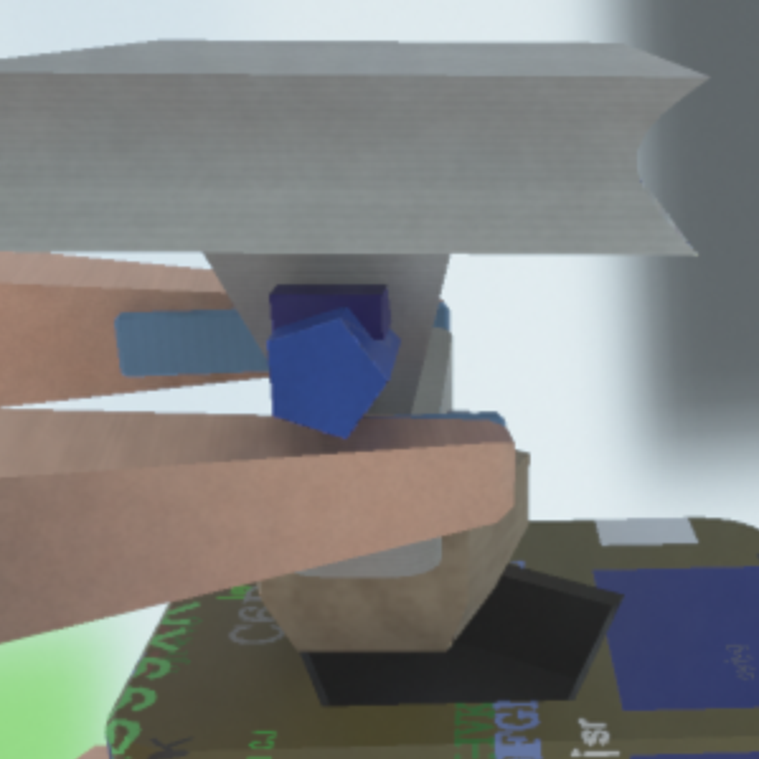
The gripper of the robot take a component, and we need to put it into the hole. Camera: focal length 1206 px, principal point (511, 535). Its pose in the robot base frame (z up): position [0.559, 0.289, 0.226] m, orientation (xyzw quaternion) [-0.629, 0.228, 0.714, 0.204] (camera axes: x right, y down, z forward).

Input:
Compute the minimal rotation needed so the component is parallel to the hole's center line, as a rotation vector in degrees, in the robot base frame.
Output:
[1, -1, 1]
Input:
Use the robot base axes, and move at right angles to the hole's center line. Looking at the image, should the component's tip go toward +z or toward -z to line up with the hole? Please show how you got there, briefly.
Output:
Move to the right ≈ 6.5 mm, along [-0.16, 0.09, -0.98]
Move away from the viewer ≈ -1.4 mm, along [-0.51, 0.85, 0.16]
z: 6.5 × -0.98 + -1.4 × 0.16 = -6.6 mm
Final answer: -z
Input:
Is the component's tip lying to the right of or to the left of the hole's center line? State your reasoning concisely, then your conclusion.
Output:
Tip at (381, 603), hole at (451, 624)
Gap along the axis ≈ 1.8 mm
Pushed straight in, it lands at (382, 621)
Its miss has a component of 68.9 px to the left
Scale that way ≈ 10.62 px/mm
Offset = 68.9 / 10.62 = 6.5 mm
Final answer: Left
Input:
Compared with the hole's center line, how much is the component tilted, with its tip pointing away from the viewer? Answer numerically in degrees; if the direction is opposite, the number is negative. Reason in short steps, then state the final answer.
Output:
Tip at (381, 603)
30 mm back along its center line: (368, 286)
If it were straight, that would be at (361, 284)
The difference has a component of 1.6 px toward the viewer
At about 2.32 px/mm, that's 1.6 / 2.32 = 0.7 mm
Its rear end leans asin(0.7 / 30) = 1° that way, so its tip points away from the viewer
Final answer: 1
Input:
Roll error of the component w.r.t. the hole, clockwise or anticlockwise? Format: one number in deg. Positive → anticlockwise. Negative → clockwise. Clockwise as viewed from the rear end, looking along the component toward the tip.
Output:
-1
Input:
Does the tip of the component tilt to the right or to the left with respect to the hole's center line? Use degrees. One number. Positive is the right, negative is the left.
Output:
-1
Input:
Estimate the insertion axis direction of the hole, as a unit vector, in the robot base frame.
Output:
[-0.85, -0.52, 0.09]
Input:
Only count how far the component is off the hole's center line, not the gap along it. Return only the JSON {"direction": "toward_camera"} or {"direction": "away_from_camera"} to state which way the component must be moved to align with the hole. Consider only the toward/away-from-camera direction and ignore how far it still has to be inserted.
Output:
{"direction": "toward_camera"}
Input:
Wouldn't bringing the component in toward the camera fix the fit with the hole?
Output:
Yes
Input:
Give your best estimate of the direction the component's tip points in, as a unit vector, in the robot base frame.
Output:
[-0.86, -0.51, 0.11]
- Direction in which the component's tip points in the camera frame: [-0.01, 0.91, 0.41]
